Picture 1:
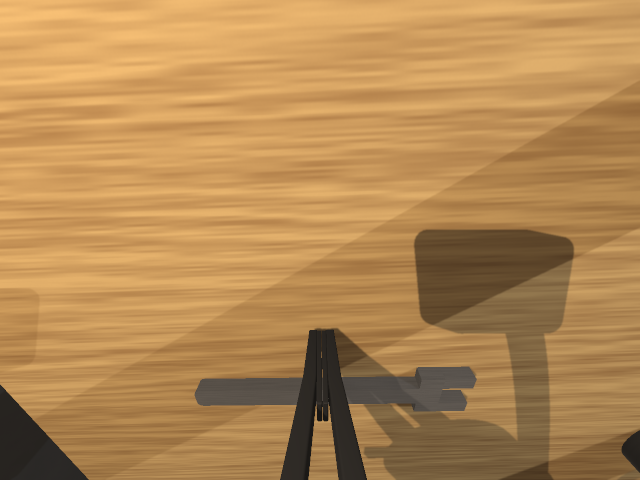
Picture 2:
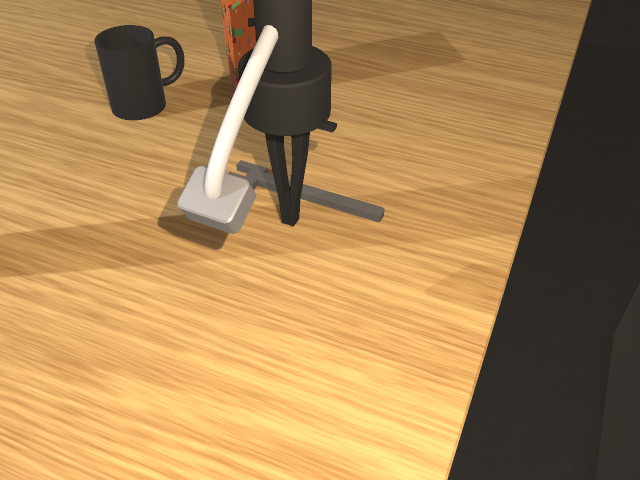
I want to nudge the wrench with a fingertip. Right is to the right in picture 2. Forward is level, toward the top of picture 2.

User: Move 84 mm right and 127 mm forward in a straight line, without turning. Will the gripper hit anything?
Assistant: Yes
